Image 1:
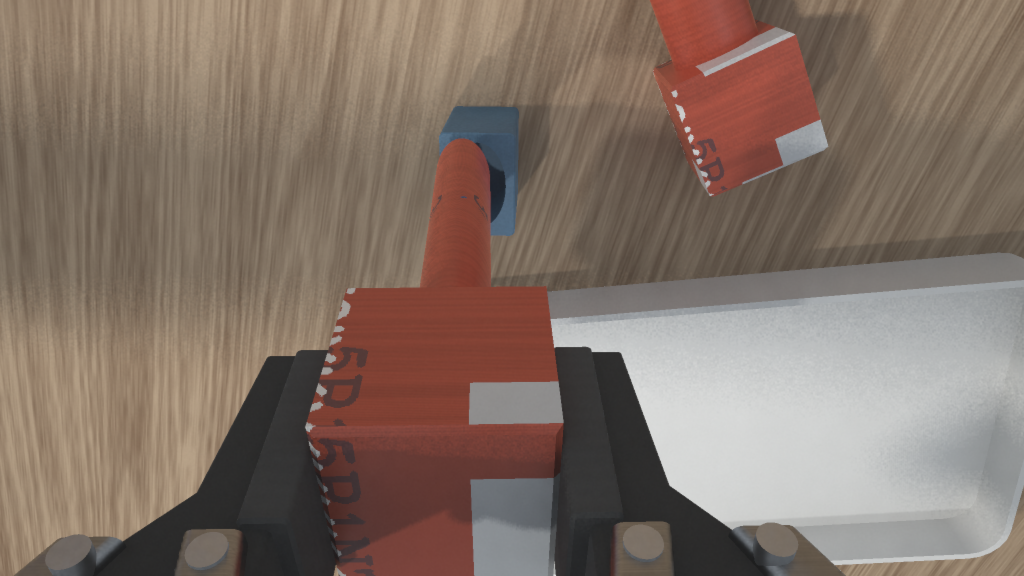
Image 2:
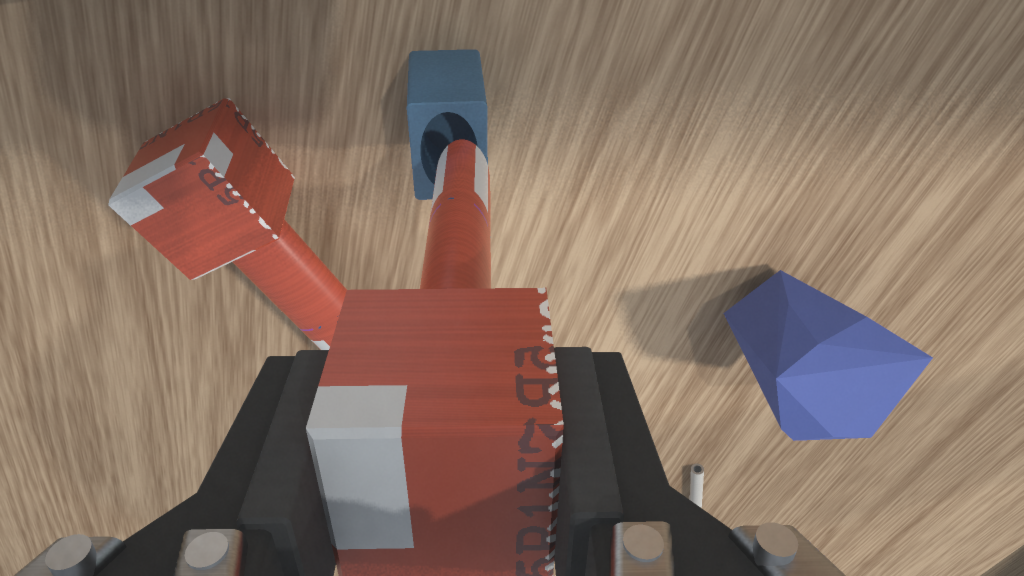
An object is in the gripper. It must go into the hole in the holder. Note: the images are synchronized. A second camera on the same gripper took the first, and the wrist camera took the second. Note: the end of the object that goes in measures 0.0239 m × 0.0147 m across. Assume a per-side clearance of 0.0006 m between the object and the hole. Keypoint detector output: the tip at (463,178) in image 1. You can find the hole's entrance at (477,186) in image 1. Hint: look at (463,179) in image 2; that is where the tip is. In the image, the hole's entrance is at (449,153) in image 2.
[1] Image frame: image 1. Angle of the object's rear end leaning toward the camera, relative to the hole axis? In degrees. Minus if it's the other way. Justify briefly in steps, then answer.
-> If it were straight, the object would be seen about 19° from end-on
It's seen about 25° from end-on
Its rear end leans 25 - 19 = 6° away from the camera, so its tip points toward the camera
Answer: -6

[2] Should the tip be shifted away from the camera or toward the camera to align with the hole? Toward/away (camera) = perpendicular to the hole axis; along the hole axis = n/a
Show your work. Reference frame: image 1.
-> Image 1: tip at (463,178), hole at (477,186)
Image 2: tip at (463,179), hole at (449,153)
Let g be the gap along the axis, d the offset away from image 1's camera, and s the offset to the right in image 1
s ≈ -4.5 mm
In image 1 it looks -0.9 mm out along the axis: 0.32 g + 0.95 d + 0.03 s = -0.9
In image 2 it looks 7.2 mm out along the axis: 0.51 g - 0.83 d - 0.24 s = 7.2
Solving: g = 6.9 mm, d = -3.1 mm
Answer: Away

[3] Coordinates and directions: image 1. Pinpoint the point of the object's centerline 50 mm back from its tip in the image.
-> (456,279)

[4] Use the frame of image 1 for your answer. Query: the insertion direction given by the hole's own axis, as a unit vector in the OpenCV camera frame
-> [0.04, -0.45, 0.89]

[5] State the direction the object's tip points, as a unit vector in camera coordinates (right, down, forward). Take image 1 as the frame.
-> [-0.02, -0.56, 0.83]

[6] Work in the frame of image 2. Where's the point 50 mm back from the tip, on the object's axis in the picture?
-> (456,280)

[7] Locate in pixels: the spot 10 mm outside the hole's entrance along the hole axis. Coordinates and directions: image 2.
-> (450,173)

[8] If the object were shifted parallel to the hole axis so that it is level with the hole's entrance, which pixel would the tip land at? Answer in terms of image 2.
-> (462,166)

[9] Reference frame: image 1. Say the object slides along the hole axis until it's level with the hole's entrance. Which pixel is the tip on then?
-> (465,171)

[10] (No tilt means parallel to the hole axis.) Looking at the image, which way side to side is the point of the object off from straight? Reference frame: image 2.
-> Right
